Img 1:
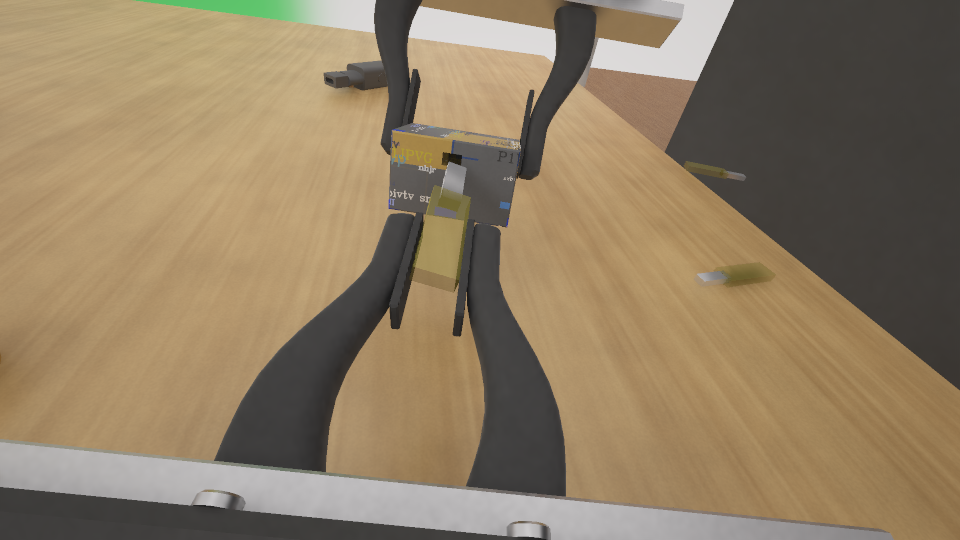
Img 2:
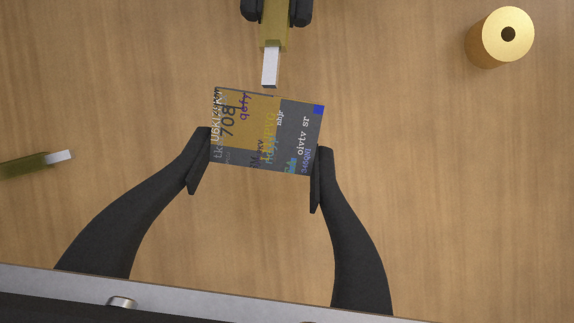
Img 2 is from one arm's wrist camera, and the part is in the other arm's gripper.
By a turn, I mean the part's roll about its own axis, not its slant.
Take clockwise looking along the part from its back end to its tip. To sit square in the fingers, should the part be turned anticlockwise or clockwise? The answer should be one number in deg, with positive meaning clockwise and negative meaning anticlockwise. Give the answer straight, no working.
-14
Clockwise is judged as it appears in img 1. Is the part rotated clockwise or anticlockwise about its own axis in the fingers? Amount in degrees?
Clockwise, 14 degrees
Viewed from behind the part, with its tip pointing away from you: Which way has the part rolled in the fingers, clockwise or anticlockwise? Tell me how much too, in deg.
Clockwise, 14 degrees
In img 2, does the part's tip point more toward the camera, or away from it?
Toward
